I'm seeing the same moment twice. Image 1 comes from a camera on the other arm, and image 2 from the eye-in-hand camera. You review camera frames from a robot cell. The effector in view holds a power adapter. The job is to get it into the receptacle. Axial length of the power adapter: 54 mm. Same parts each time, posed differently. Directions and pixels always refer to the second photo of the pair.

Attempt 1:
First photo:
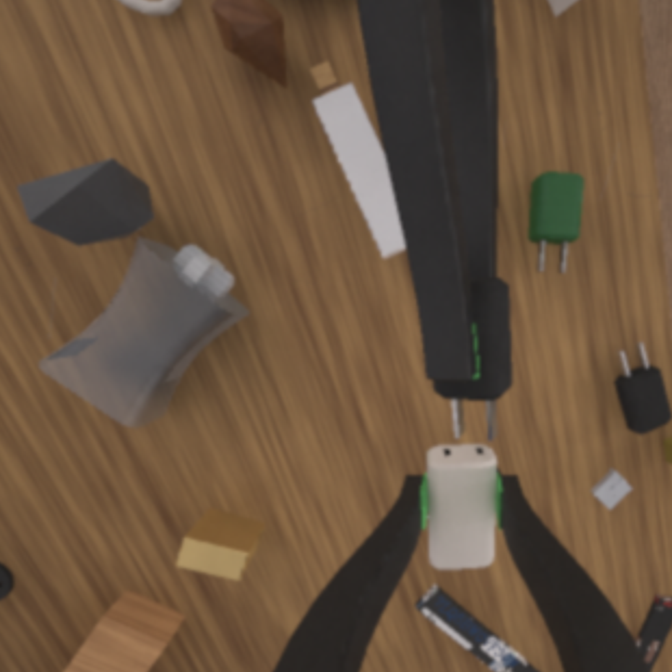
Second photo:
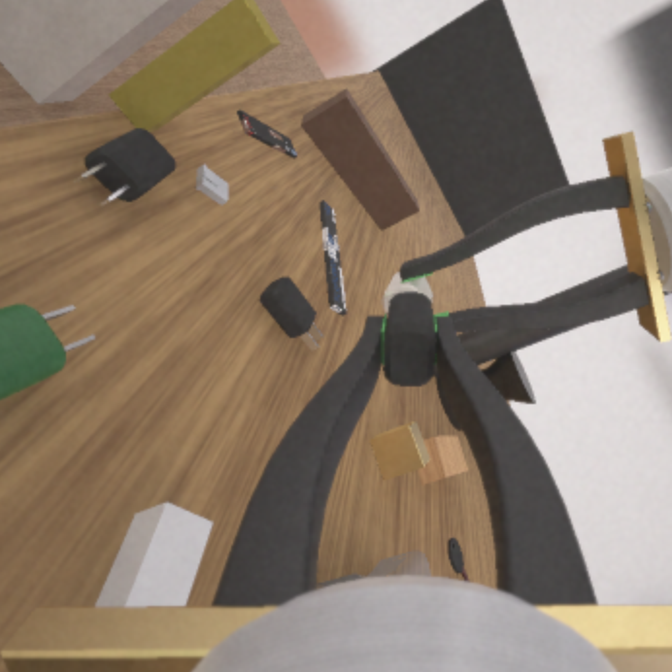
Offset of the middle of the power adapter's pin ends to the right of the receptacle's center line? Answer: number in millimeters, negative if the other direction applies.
3.3
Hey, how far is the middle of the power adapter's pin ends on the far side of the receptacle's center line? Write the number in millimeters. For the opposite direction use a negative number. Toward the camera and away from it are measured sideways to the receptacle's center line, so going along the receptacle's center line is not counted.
-7.8
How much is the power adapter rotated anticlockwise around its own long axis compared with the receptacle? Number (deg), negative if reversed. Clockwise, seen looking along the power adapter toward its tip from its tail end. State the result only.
-28
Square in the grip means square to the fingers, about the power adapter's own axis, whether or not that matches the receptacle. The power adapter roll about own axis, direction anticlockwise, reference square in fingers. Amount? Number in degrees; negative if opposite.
-3
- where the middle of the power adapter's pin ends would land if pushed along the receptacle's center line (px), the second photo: [411, 299]
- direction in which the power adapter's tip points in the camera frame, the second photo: [-0.01, -0.31, 0.95]
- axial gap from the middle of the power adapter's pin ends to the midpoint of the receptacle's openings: 8.6 mm

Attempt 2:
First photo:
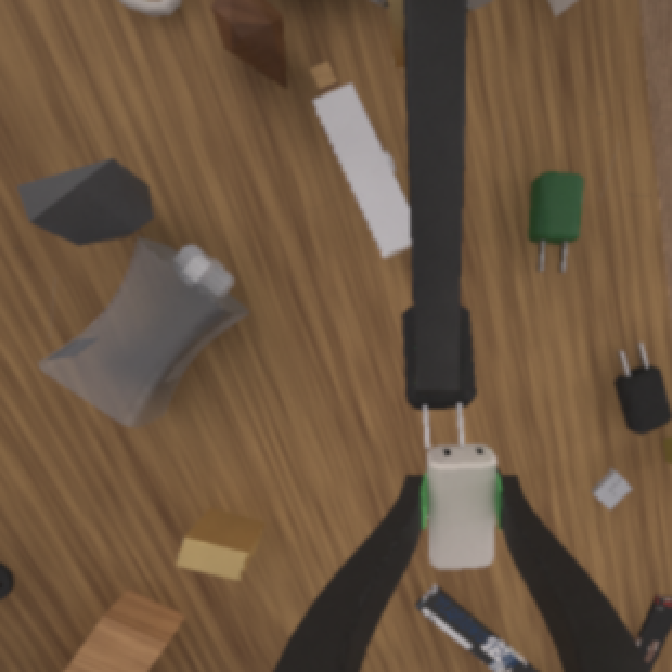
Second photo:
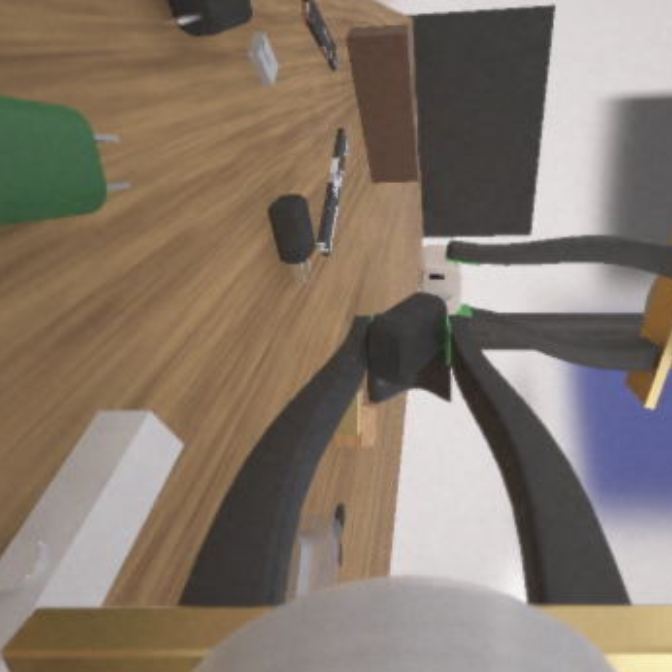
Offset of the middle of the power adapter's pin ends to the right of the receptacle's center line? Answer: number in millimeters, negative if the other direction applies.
2.7
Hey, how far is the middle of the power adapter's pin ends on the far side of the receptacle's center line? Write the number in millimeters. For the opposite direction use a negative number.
8.4
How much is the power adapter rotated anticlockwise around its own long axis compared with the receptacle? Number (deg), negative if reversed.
0
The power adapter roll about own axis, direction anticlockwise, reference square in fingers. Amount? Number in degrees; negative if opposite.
0
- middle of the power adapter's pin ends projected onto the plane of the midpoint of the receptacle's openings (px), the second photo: [445, 303]
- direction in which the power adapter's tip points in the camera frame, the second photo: [0.48, -0.28, 0.83]
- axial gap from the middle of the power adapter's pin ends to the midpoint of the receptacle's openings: 3.3 mm

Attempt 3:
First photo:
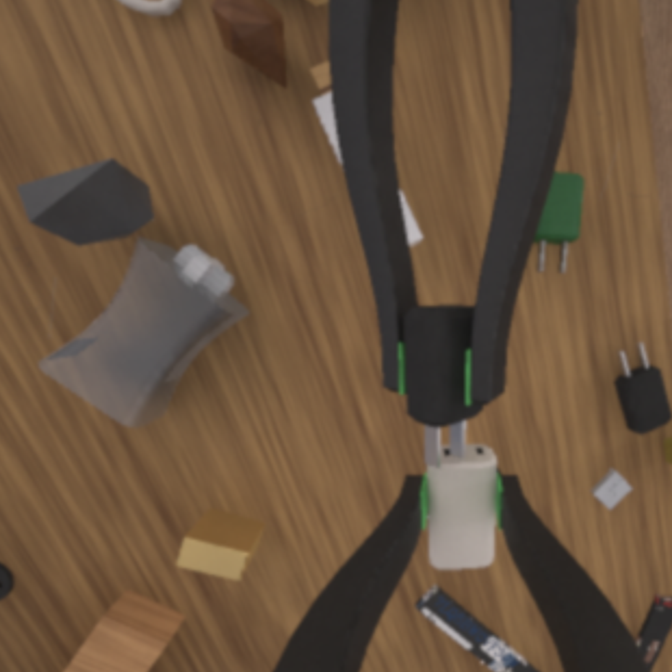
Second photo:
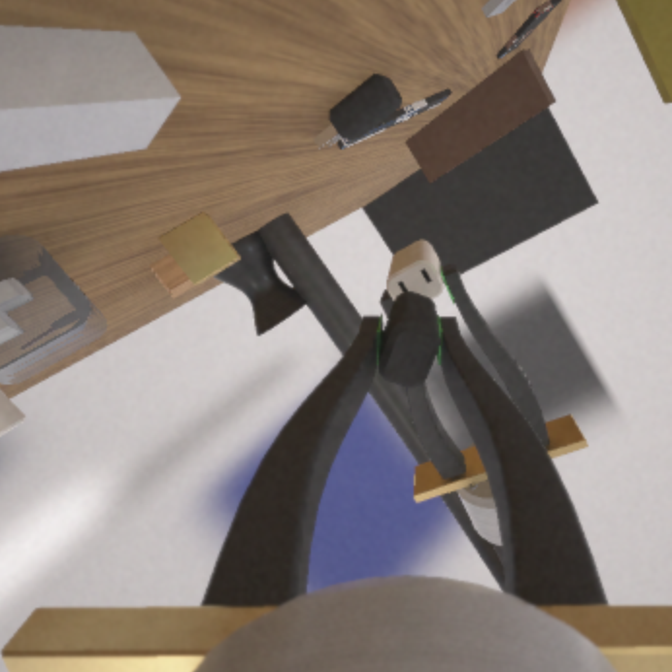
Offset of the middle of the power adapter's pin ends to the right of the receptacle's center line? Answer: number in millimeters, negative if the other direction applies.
-1.8
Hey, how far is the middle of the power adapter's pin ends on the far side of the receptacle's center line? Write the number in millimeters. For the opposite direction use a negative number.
11.9
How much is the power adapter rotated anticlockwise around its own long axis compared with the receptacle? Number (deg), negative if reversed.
40
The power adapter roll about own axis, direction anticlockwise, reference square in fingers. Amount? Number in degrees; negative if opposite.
-19
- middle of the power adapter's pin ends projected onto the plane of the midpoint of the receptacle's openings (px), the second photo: [410, 304]
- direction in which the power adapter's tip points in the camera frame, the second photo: [-0.01, -0.30, 0.95]
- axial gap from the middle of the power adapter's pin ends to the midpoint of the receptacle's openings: 0.3 mm

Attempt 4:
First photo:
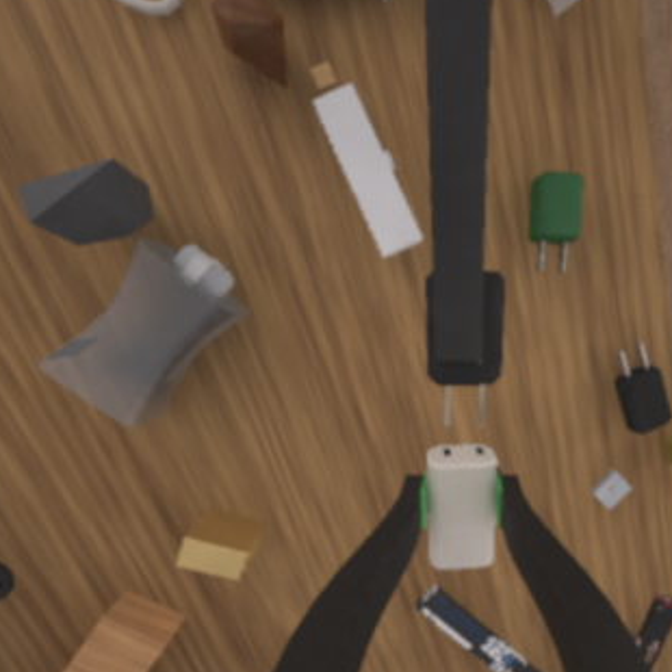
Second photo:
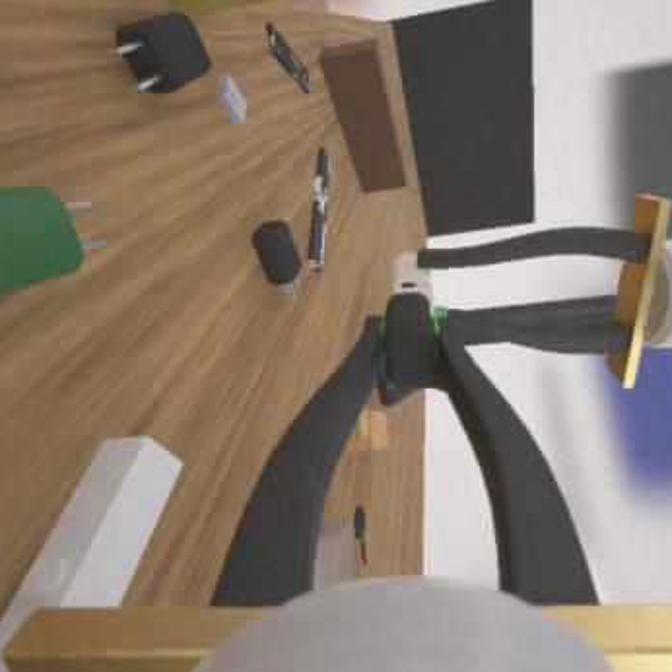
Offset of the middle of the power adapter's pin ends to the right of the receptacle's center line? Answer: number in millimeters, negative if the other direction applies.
0.4
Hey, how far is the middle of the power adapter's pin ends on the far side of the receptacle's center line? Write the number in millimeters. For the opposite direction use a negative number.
0.0
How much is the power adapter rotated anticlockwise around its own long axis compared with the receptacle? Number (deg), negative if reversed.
0
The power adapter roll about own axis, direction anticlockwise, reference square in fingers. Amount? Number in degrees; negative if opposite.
7
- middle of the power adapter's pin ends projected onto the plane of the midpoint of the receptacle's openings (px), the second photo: [410, 296]
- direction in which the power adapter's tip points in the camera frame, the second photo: [-0.01, -0.31, 0.95]
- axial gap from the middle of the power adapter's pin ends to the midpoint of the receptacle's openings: 11.4 mm

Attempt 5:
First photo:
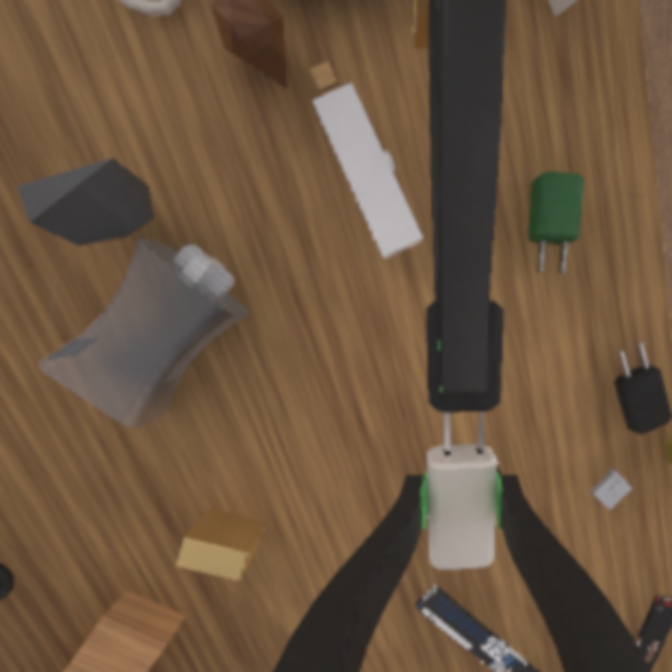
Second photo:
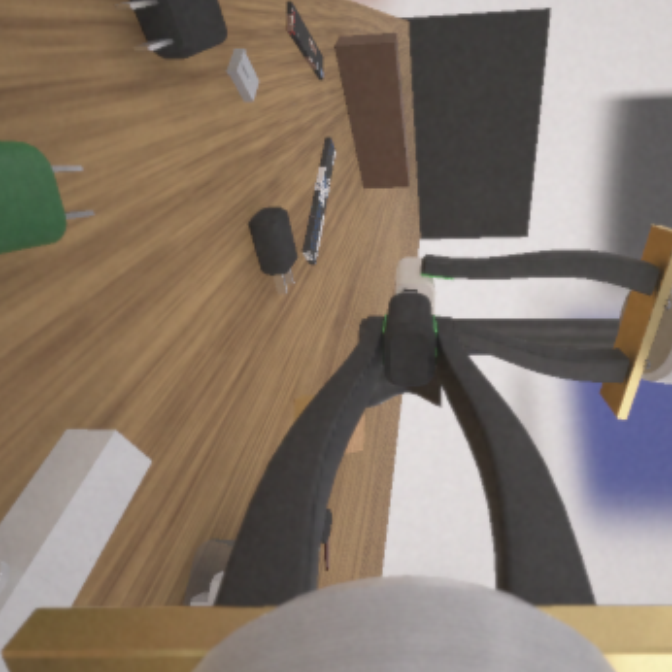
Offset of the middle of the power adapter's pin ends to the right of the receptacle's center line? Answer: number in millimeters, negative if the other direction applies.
0.0
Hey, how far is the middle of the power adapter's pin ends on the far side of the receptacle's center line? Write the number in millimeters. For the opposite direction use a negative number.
0.0
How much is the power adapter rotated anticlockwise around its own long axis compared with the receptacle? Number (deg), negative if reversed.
0
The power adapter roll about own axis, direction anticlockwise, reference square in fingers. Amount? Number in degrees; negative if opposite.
0
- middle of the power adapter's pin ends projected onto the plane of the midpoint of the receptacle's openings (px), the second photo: [410, 303]
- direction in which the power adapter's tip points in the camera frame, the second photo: [-0.01, -0.31, 0.95]
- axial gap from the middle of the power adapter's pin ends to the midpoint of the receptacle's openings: 1.5 mm

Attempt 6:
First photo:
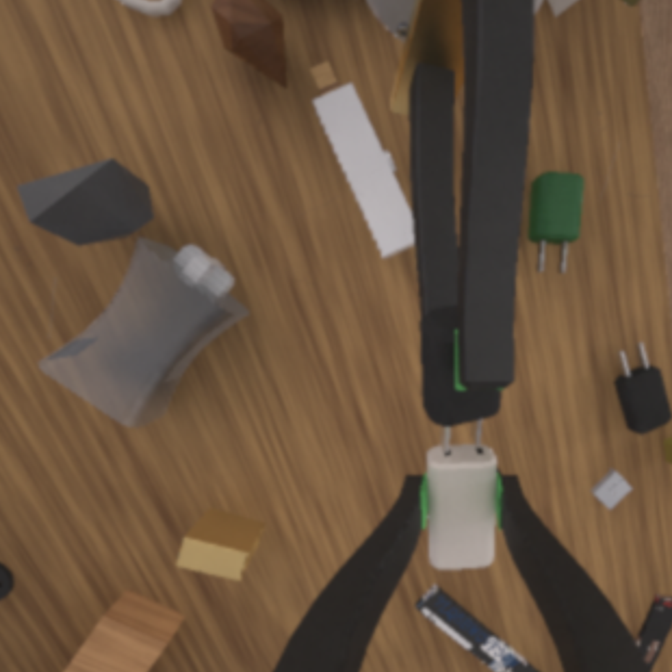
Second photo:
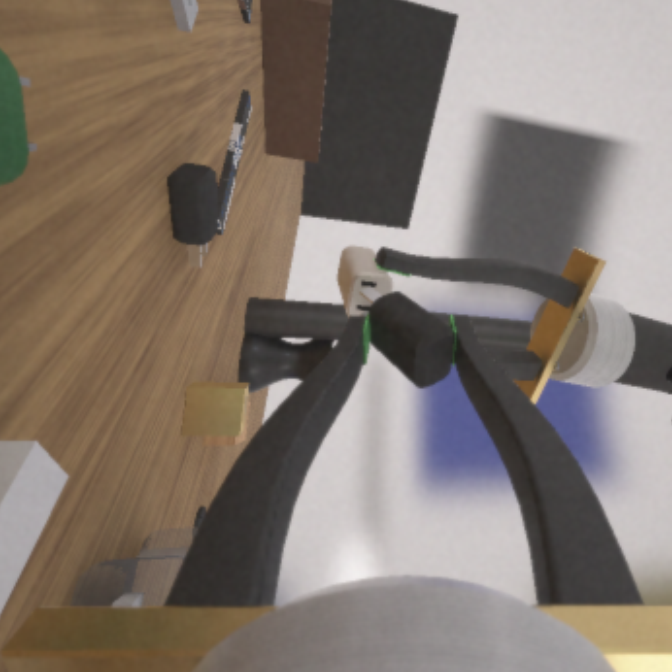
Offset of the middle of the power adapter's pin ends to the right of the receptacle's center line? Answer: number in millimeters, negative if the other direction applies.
-1.5
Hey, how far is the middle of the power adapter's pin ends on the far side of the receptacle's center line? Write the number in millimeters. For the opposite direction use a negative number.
0.8
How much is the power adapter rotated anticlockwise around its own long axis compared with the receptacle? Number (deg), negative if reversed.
16
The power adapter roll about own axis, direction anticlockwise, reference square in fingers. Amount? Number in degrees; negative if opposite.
0
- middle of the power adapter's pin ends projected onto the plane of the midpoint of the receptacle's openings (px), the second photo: [364, 298]
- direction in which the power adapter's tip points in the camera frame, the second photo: [-0.61, -0.39, 0.69]
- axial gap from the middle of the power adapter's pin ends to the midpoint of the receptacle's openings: 2.8 mm
